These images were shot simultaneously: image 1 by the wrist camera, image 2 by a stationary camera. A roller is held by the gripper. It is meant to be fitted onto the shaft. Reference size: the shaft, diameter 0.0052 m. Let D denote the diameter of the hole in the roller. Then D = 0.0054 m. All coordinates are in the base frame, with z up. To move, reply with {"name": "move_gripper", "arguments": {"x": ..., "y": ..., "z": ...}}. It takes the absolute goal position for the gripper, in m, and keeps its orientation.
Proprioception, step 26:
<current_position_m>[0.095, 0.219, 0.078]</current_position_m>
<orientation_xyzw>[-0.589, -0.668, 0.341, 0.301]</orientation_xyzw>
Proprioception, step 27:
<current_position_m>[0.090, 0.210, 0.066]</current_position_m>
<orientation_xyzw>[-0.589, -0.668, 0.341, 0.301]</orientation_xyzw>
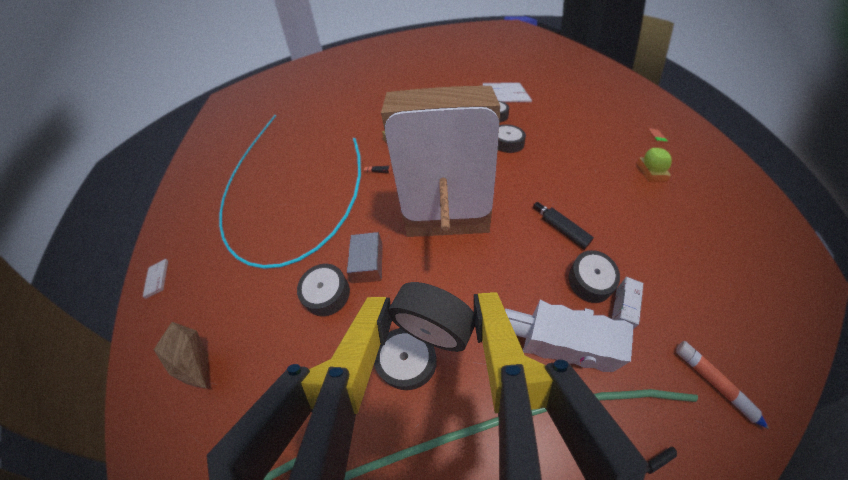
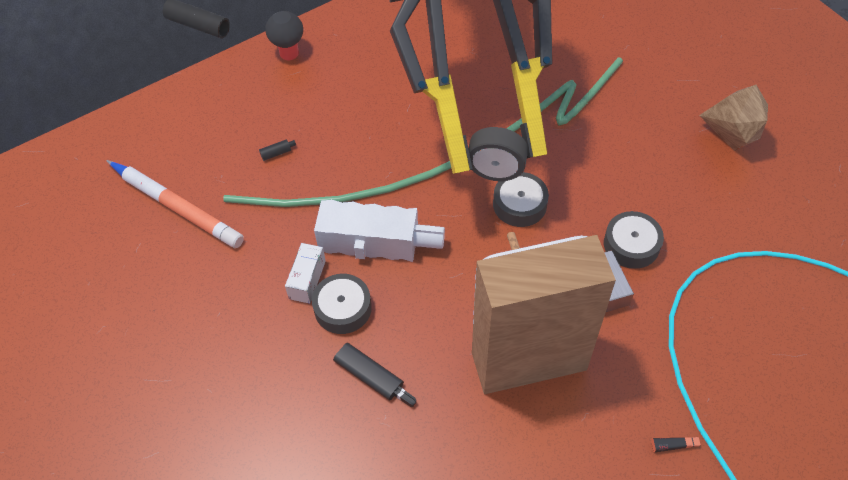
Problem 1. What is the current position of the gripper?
[0.090, 0.210, 0.066]
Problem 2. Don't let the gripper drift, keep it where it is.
{"name": "move_gripper", "arguments": {"x": 0.090, "y": 0.210, "z": 0.066}}
